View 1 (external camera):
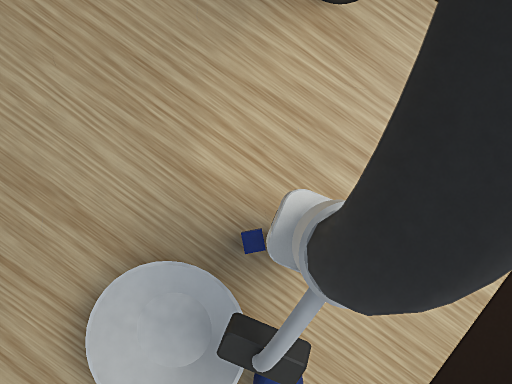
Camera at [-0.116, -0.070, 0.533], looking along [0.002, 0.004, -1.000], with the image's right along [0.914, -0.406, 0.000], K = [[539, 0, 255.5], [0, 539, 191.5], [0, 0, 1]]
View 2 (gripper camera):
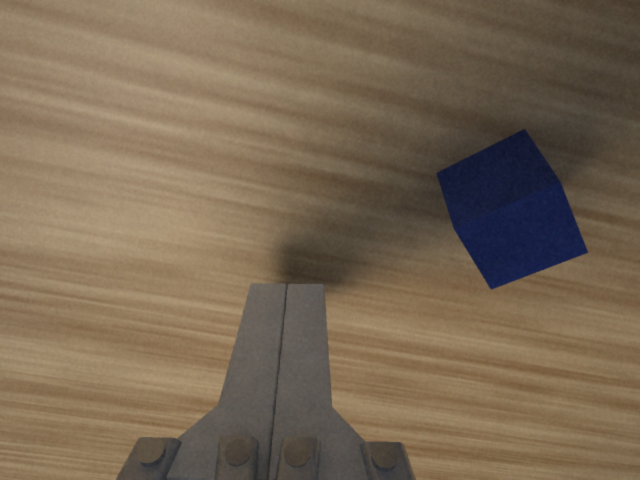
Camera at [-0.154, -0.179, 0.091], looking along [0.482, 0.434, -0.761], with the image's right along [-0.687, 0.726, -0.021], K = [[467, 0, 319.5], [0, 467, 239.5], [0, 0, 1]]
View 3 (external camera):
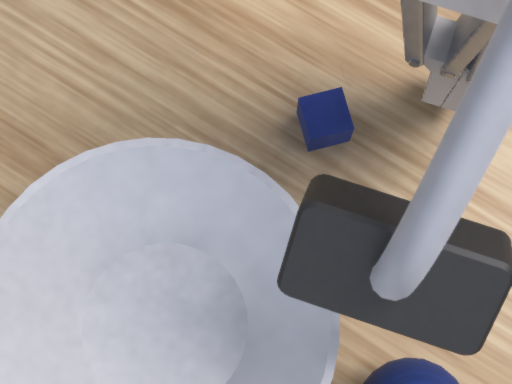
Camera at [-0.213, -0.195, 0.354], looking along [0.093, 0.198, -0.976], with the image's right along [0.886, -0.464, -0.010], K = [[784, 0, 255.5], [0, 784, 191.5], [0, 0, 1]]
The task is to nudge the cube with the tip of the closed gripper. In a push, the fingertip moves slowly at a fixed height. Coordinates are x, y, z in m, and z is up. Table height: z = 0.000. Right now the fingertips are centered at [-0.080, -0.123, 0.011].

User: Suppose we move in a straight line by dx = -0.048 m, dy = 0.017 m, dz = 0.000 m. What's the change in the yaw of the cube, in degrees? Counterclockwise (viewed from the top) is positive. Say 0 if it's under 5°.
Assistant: 29
